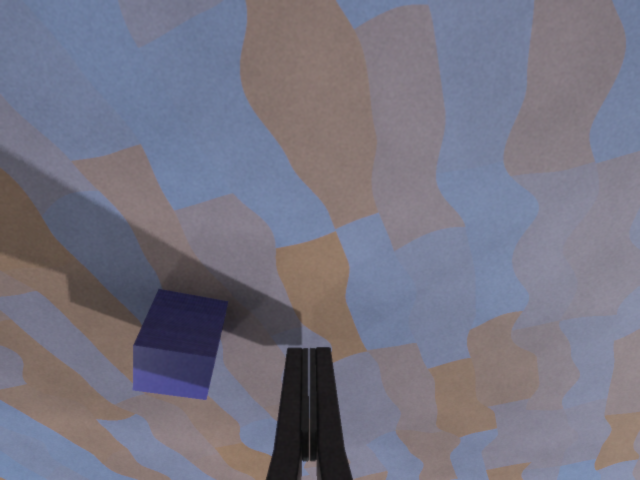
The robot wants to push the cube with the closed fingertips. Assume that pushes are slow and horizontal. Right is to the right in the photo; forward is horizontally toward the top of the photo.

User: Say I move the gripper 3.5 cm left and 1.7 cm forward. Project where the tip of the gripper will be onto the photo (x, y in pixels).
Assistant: (185, 328)

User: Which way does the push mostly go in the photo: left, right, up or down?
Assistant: left

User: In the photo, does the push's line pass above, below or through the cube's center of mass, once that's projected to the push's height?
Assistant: Above it

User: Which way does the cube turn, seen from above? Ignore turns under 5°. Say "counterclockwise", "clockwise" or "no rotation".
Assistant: counterclockwise

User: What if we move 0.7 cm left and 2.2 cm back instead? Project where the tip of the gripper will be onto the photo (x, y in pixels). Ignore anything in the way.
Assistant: (290, 403)

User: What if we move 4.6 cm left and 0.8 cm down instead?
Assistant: (168, 345)

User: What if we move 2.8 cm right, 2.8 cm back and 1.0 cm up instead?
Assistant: (394, 440)

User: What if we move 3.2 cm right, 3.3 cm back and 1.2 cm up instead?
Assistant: (404, 450)

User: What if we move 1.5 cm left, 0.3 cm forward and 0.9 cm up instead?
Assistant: (257, 385)
